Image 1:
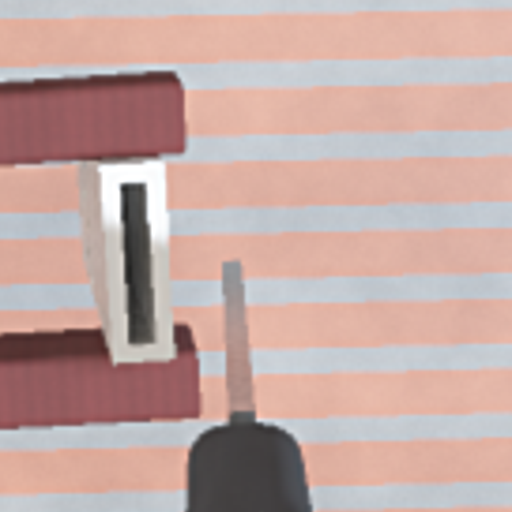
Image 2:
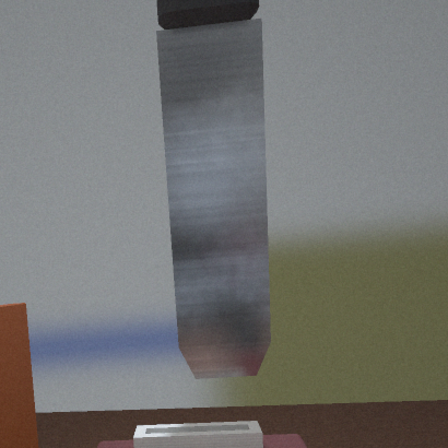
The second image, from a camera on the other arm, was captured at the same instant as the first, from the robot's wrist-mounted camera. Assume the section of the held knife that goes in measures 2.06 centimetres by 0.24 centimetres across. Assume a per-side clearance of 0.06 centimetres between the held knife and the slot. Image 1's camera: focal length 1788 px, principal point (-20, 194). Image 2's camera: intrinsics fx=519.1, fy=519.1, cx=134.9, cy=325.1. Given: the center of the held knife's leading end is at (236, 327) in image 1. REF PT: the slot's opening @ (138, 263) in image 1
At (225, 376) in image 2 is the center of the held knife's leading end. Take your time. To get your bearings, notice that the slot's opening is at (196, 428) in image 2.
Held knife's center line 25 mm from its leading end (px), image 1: (239, 379)
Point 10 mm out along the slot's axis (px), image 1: (144, 279)
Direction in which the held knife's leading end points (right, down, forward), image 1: [0.12, -0.16, 0.98]
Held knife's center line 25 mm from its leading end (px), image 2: (220, 269)
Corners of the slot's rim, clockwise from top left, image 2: (146, 428), (247, 424), (249, 429), (145, 433)
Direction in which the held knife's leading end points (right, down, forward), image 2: [0.09, 0.97, 0.23]
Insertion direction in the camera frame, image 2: [0.07, 0.99, 0.11]
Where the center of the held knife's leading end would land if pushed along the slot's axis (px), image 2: (227, 412)
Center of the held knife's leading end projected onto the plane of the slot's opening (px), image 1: (226, 312)
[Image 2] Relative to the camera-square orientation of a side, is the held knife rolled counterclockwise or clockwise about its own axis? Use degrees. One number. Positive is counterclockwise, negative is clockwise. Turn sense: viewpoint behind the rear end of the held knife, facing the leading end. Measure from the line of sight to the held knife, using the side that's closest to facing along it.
4.4
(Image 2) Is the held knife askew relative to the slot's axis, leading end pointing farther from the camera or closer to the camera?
Farther
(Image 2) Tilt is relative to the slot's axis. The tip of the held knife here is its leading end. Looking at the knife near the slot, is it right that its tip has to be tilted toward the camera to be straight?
Yes
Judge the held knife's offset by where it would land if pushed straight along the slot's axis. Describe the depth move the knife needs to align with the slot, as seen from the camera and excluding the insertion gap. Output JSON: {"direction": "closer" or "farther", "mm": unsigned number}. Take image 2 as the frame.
{"direction": "closer", "mm": 11}
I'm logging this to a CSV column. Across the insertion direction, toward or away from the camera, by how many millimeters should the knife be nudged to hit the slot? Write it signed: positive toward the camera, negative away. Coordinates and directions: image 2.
11
